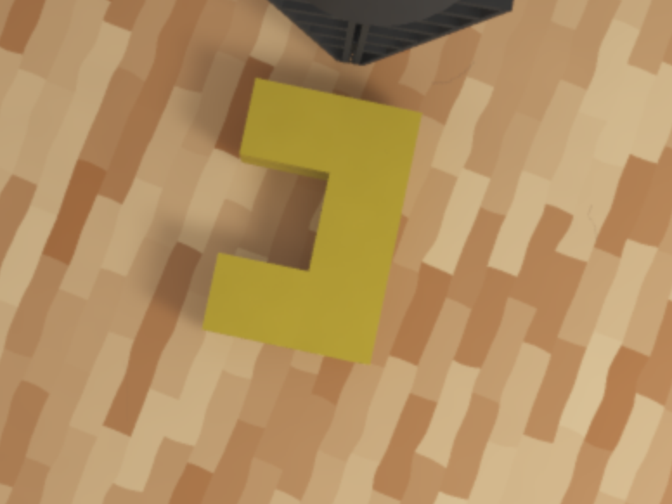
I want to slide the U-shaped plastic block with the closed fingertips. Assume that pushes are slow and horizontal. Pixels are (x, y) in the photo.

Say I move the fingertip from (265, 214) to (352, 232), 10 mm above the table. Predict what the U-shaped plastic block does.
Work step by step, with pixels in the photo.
In the photo, it goes mostly right.
The center of mass is at (322, 225).
The push's line passes through the center of mass.
Pushing right, through the center of mass, slides it with almost no turn.
Answer: It slides along with almost no turn.
